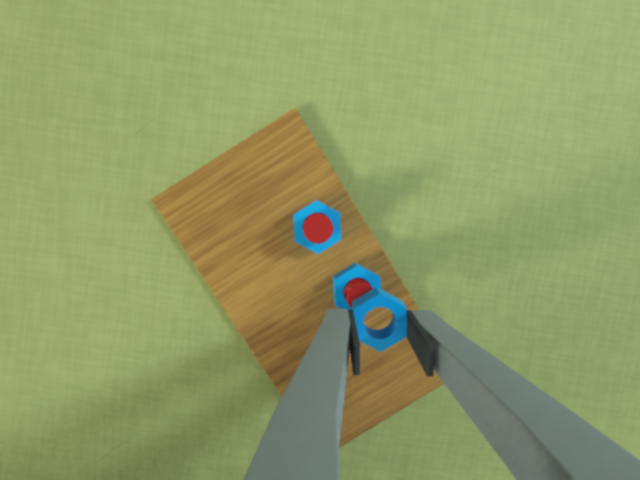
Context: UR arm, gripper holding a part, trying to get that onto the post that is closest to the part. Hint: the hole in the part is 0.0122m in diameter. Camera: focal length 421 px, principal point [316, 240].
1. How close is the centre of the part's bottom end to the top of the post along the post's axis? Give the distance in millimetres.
Hard to tell from nearly end-on: about 0 to 9 mm. A side view would settle it.
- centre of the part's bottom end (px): [376, 314]
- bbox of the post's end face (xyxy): [347, 283, 376, 312]
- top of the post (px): [361, 297]
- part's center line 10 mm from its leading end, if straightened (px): [381, 321]
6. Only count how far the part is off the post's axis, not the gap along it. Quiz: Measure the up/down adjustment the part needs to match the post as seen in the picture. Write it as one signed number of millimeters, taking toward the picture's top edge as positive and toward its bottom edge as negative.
+6.4 mm
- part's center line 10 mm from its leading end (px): [380, 322]
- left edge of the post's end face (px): [346, 298]
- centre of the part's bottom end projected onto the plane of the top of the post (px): [376, 314]
